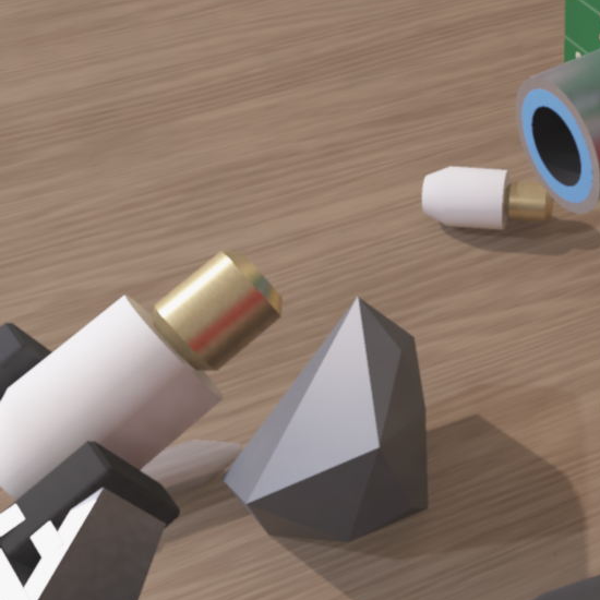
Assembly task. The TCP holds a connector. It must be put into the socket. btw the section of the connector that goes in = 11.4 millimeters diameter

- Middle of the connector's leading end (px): [261, 275]
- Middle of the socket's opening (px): [556, 146]
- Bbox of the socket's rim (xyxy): [531, 106, 581, 186]
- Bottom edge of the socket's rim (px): [573, 186]
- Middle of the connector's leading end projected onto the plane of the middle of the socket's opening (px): [534, 153]
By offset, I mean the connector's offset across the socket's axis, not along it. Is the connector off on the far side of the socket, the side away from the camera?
Yes
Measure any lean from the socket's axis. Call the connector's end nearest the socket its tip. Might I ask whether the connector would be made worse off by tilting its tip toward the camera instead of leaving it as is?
Yes
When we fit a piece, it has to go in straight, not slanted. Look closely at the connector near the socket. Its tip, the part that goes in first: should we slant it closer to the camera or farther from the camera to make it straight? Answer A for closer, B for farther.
B
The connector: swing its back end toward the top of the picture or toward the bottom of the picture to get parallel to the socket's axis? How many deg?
16° up
